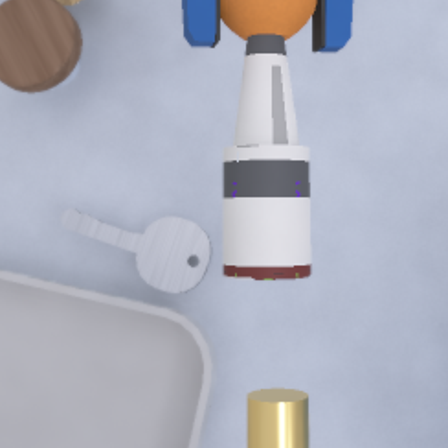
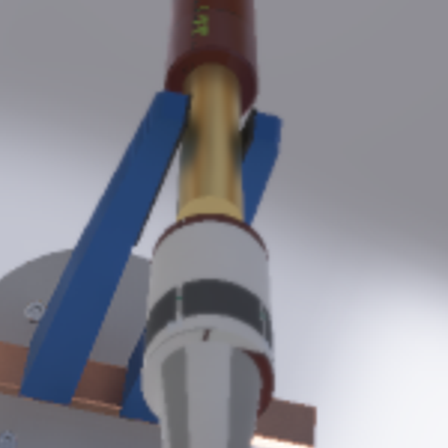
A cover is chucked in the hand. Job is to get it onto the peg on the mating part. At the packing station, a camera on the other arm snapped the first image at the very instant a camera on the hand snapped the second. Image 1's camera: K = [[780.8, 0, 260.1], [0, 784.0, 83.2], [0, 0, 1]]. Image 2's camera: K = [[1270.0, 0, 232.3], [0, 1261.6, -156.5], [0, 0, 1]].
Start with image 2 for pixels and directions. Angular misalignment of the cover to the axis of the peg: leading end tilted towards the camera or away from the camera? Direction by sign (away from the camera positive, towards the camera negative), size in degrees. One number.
0.0

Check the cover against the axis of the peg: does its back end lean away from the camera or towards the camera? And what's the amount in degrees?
0.0 degrees

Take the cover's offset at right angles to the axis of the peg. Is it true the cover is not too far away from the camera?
Yes

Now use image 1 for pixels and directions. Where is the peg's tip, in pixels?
(277, 395)

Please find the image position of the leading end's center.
(267, 276)

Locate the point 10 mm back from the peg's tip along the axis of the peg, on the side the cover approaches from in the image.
(277, 327)

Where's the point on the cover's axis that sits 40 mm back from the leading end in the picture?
(265, 41)

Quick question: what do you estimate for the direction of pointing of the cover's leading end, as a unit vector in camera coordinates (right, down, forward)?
[0.00, 0.99, -0.16]

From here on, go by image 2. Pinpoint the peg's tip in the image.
(209, 225)

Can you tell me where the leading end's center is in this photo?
(210, 260)

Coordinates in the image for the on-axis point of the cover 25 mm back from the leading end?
(208, 408)

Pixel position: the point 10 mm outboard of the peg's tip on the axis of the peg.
(208, 270)

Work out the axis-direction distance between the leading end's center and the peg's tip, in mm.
17.3 mm

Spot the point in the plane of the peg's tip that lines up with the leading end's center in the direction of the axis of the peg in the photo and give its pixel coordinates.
(211, 181)

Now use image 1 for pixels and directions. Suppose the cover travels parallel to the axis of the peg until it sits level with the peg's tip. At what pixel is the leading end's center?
(267, 385)
